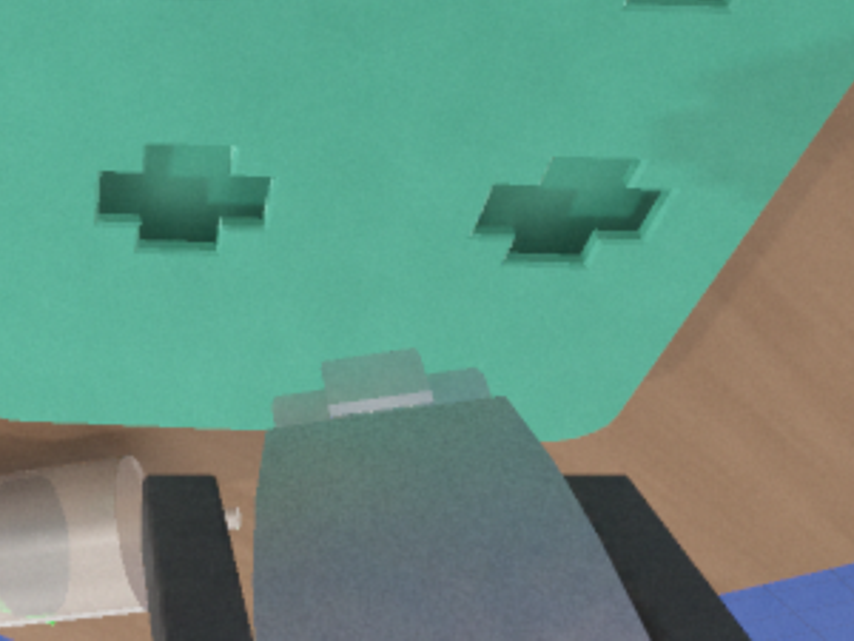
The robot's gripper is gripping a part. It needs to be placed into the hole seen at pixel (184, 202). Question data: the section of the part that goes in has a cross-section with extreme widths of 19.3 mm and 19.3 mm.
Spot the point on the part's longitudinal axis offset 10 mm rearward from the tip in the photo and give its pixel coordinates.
(405, 512)
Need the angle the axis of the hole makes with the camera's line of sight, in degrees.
53
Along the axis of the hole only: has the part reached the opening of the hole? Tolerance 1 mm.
no
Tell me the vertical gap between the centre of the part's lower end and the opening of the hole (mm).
29
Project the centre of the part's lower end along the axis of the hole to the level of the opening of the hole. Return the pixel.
(328, 161)
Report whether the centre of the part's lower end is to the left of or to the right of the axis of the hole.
right
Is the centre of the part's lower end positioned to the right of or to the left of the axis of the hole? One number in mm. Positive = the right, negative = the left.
17
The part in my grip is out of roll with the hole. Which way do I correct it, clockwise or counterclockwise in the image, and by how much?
Clockwise, by 17°.
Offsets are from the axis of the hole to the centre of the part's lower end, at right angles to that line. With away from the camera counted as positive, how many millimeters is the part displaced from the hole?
-5 mm
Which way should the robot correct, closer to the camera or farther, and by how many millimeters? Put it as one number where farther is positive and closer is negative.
+5 mm
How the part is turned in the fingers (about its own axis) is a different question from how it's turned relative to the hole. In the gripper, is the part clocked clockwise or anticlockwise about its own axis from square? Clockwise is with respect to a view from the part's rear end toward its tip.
anticlockwise
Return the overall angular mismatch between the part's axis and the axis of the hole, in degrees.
2
